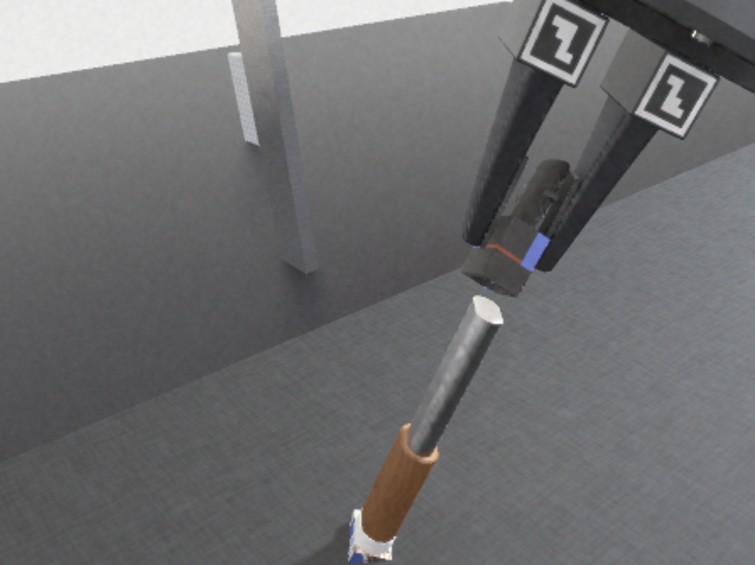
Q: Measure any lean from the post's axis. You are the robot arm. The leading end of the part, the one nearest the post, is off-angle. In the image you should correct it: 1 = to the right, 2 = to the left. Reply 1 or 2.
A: 1
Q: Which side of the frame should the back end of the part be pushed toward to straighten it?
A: Left
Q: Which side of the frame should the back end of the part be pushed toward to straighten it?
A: Left
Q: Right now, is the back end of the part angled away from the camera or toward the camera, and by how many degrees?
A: Away from the camera, 29 degrees
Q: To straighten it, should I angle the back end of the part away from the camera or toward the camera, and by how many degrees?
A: Toward the camera, 29 degrees
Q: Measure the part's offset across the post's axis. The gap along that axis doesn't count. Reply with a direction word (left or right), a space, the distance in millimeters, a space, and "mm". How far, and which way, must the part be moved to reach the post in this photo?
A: right 3.6 mm
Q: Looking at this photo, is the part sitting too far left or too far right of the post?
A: It's sitting too far left.
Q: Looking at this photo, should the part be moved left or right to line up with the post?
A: It should be moved right.
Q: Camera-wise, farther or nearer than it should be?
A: Farther
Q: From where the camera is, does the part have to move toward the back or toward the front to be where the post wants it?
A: front
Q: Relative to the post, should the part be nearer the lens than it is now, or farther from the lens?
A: Nearer
